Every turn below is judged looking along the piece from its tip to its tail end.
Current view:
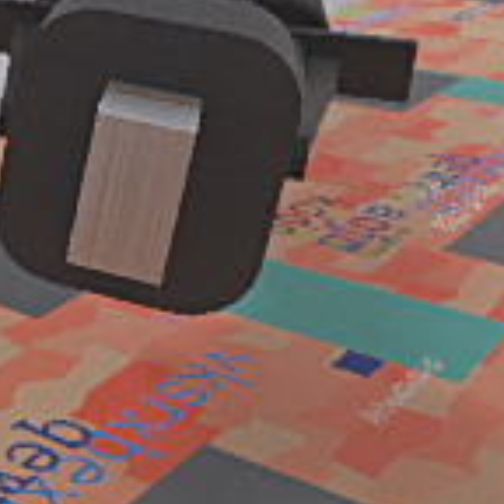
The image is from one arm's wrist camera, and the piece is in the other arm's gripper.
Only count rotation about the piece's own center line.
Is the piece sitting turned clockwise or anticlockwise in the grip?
clockwise
